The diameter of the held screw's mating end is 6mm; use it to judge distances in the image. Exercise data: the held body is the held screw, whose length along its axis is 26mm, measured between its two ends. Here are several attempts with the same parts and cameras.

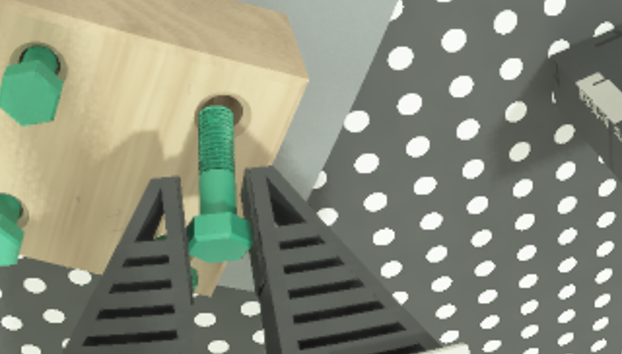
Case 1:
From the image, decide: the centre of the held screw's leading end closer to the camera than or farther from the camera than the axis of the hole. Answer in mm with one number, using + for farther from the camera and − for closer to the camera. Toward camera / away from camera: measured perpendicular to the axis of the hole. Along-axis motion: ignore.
-1.3

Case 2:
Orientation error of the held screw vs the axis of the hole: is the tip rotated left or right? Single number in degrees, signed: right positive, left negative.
4

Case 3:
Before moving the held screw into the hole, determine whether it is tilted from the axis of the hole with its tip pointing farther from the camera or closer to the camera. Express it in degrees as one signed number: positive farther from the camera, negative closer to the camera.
-21
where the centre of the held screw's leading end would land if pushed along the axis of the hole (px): [215, 111]

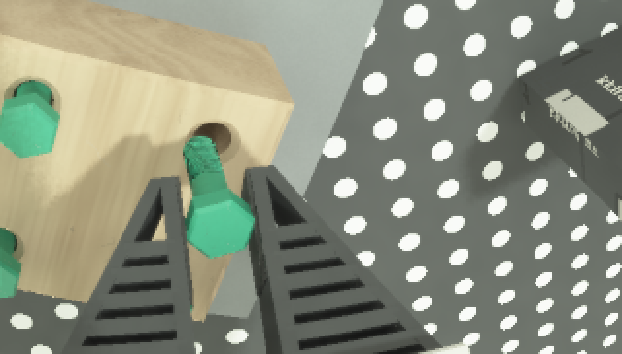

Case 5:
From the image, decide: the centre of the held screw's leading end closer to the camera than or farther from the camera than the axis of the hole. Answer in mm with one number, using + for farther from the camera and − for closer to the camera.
-0.8

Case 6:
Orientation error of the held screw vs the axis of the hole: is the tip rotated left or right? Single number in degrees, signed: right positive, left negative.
-1

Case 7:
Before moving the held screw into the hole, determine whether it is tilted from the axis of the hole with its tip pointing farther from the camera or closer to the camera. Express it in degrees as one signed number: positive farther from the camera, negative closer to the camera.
3
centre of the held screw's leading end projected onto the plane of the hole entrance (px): [197, 143]

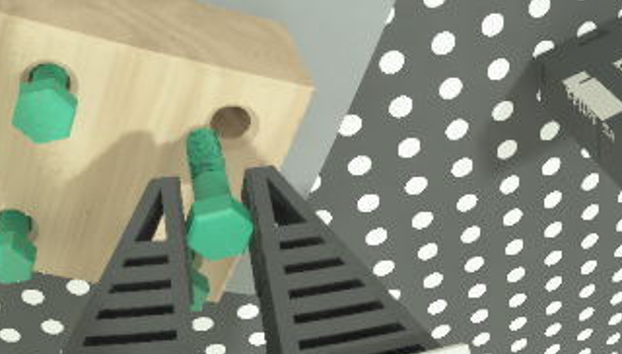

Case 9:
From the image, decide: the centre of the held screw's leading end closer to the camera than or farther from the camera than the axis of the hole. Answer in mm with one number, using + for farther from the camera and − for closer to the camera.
0.6

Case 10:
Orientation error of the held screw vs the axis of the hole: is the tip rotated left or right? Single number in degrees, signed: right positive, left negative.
0

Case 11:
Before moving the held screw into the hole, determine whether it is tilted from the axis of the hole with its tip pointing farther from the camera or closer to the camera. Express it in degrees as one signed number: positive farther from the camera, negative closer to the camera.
0
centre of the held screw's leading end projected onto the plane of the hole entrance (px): [201, 136]

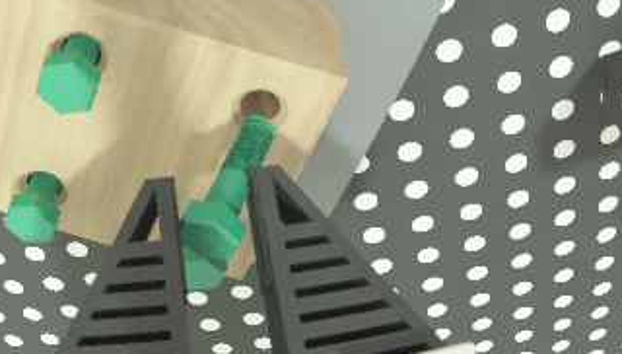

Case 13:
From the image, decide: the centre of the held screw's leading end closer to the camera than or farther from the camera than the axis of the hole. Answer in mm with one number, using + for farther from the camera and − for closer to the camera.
1.6

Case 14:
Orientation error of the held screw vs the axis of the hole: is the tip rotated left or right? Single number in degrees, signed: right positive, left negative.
18

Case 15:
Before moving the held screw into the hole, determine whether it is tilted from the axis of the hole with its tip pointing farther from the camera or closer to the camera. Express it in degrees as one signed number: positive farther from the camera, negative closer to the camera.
-7
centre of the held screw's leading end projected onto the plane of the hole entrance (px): [259, 118]

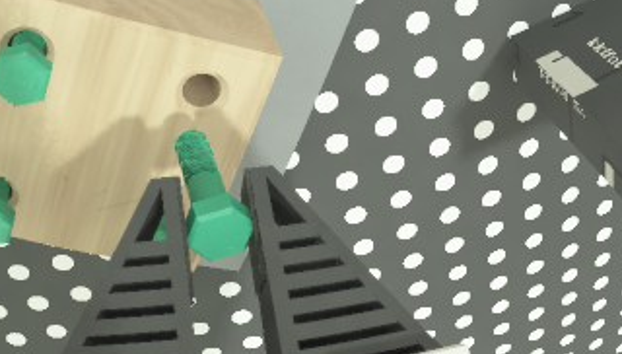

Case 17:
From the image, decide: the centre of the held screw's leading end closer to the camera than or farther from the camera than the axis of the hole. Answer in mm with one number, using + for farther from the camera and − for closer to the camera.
3.9

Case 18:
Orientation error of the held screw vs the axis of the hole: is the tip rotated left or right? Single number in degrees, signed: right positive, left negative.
-5

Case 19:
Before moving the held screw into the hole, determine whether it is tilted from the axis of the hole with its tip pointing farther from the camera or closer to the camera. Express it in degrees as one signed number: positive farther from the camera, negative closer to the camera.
0
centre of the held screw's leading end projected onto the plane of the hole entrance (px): [186, 115]

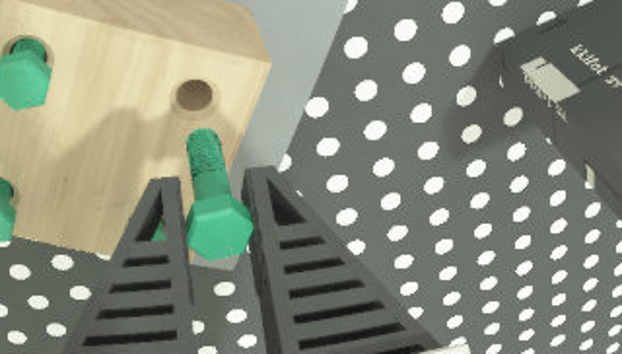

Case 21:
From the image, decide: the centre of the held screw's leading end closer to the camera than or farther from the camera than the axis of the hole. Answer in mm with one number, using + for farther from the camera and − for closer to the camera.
0.1

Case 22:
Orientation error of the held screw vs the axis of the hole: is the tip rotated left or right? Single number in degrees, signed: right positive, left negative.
0

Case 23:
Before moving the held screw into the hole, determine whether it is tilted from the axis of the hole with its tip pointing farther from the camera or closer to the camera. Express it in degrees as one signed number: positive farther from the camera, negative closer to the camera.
0
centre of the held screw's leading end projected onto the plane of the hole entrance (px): [195, 99]

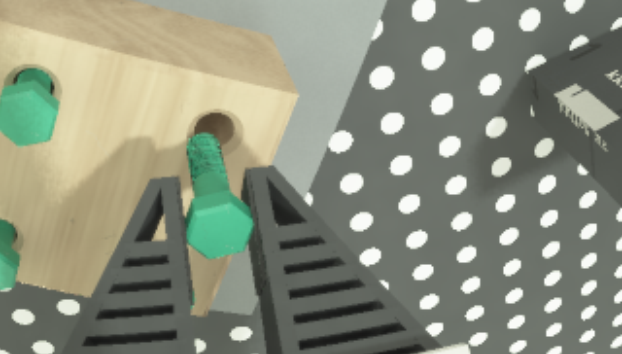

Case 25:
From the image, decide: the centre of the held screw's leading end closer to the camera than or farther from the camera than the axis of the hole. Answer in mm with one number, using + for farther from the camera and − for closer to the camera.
1.4

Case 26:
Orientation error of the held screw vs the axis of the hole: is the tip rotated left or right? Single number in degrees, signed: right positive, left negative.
0

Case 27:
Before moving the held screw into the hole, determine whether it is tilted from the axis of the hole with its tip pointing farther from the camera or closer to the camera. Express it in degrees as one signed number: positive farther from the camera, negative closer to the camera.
1
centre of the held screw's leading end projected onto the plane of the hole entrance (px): [202, 143]

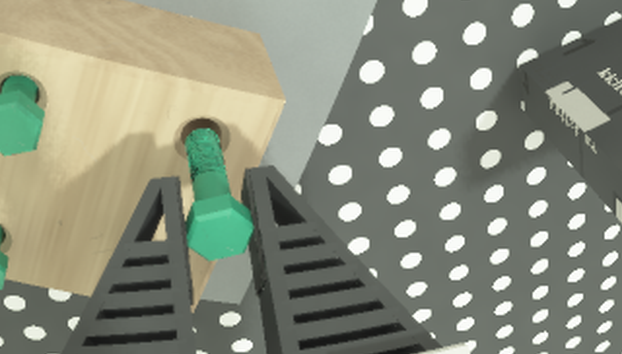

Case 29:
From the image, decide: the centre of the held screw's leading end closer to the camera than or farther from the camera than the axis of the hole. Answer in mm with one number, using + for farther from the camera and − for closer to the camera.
0.0

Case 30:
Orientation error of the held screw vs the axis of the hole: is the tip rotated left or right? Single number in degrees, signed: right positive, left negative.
0

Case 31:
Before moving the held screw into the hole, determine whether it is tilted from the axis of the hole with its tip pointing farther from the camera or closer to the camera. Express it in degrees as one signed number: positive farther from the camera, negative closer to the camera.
0
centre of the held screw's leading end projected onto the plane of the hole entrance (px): [201, 139]
